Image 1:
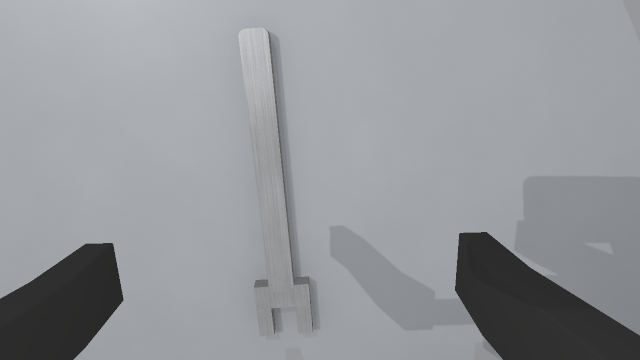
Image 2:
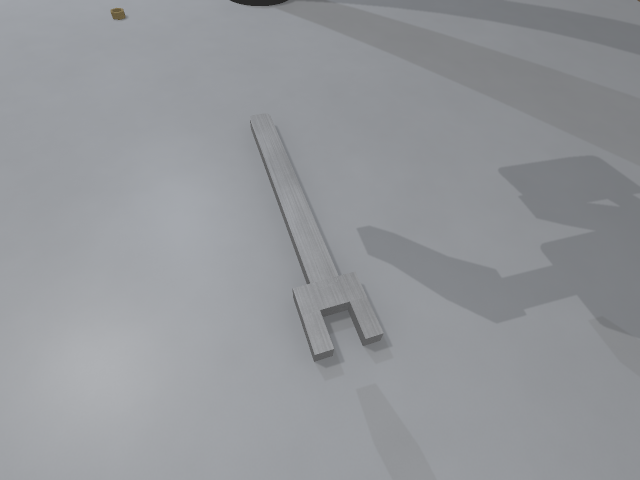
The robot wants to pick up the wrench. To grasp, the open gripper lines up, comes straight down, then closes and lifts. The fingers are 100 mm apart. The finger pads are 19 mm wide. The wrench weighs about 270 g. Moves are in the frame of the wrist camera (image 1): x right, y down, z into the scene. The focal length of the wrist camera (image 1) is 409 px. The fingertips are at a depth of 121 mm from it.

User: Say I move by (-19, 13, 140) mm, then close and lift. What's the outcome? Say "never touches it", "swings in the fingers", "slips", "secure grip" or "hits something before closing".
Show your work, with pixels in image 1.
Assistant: Open fingertips: (196, 243) and (353, 239)
Their height above the table: 7 mm
Way in: clear.
The fingers overlap it by 3 mm from their tips.
Width at the pads: 16 mm
Once gripped, the pads press on it head-on.
Weight: about 270 g
Center of mass: (273, 209), 21 mm horizontally from the middle of where it's gripped
The pads can hold that.
Answer: secure grip

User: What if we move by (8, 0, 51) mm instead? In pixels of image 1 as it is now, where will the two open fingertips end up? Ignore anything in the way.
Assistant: (198, 245) and (436, 238)
